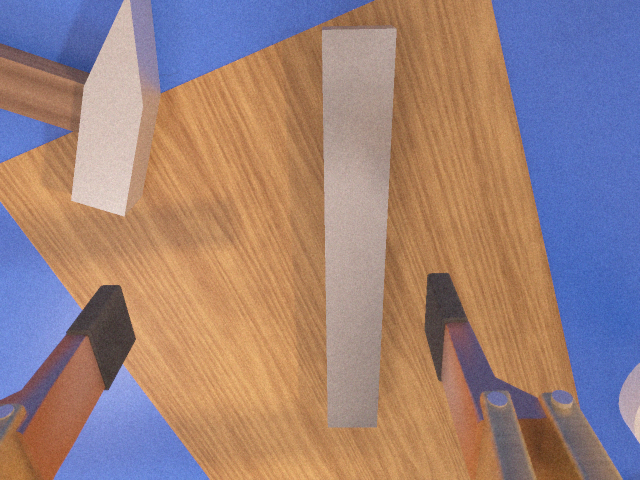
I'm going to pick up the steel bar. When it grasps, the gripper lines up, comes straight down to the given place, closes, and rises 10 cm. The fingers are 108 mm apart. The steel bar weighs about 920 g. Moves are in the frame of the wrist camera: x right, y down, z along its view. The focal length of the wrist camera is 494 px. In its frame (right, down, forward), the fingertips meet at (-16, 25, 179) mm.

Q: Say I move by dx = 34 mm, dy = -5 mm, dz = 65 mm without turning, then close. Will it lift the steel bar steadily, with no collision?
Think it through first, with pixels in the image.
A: Open fingertips: (247, 283) and (465, 275)
Their height above the table: 24 mm
Way in: clear.
Between the pads: nothing. They close 6 mm short of it.
Answer: No
